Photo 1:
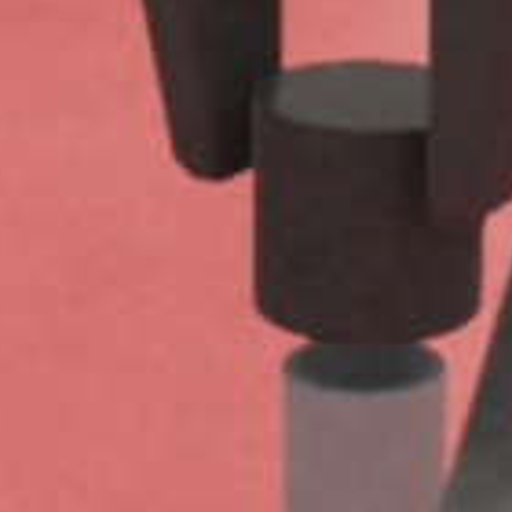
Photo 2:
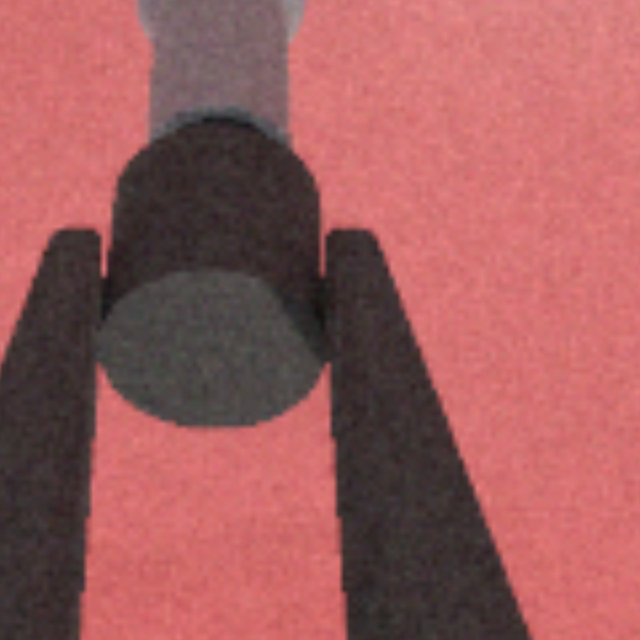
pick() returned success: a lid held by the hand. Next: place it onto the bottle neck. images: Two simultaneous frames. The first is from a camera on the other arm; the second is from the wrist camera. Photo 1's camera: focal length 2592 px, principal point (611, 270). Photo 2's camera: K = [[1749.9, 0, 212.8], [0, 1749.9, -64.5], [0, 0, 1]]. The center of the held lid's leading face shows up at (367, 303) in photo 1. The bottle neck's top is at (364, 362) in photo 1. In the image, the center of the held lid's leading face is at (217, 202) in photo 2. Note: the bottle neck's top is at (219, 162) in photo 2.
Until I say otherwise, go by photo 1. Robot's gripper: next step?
It's lined up and straight, so push it straight on.
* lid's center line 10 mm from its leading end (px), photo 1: (370, 171)
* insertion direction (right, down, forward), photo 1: [-0.04, 0.94, 0.35]
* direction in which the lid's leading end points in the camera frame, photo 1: [-0.05, 0.93, 0.36]
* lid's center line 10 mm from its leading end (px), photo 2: (214, 294)
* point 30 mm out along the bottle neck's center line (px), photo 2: (216, 461)
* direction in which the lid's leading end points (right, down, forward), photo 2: [0.03, -0.56, 0.83]
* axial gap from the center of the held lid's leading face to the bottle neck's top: 0.5 cm
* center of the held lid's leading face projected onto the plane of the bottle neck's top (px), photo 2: (217, 164)
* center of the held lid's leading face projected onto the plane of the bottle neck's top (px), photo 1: (367, 361)
